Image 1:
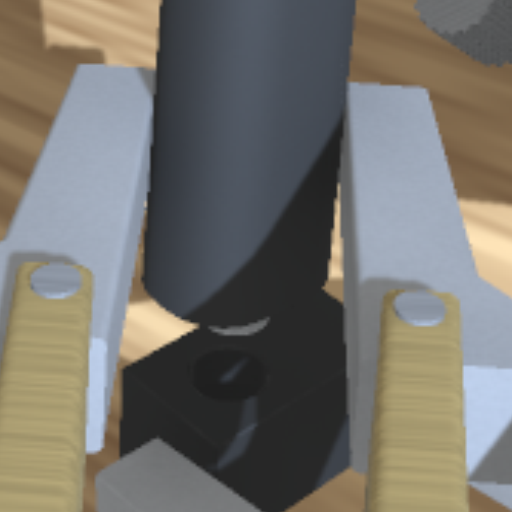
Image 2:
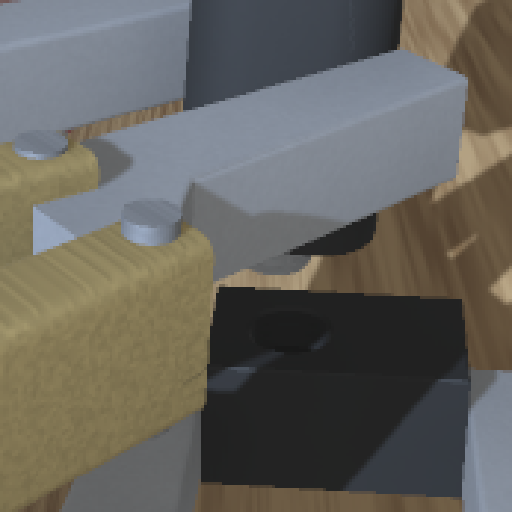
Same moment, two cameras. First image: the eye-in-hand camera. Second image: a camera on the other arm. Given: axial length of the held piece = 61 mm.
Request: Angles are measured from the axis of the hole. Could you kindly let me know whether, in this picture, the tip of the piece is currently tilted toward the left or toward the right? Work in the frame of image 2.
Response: The tip is tilted toward the left.
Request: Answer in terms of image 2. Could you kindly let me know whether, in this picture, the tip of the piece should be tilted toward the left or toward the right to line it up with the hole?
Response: The tip should be tilted toward the right.
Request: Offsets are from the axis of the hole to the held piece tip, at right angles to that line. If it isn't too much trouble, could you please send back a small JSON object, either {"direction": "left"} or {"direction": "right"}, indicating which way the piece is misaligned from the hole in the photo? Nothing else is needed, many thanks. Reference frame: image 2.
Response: {"direction": "left"}
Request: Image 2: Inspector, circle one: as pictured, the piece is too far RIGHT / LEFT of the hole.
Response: Left
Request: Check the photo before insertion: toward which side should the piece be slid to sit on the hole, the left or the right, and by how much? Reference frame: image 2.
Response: The right, 2.4 mm
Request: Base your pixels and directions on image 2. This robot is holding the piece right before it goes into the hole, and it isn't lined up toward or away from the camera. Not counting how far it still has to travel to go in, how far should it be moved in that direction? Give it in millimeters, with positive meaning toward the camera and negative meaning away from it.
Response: -2.6 mm
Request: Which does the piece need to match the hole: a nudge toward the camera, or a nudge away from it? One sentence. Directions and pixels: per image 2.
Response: It needs a nudge away from the camera.
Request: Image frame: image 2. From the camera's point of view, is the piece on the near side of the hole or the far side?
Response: The near side.
